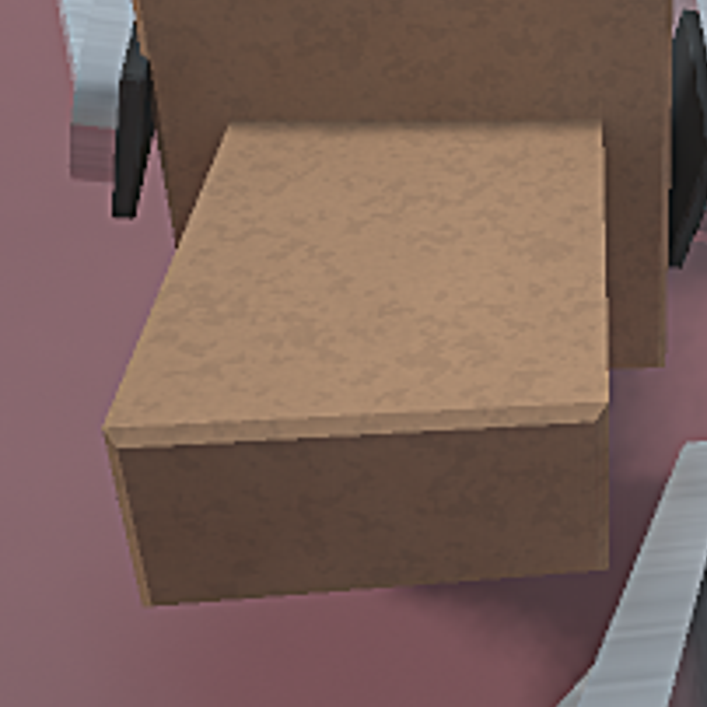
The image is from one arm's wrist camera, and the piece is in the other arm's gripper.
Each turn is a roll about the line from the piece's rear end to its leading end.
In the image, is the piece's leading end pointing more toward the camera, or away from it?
Toward
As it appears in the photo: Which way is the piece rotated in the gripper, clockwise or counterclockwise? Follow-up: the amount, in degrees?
Counterclockwise, 12°
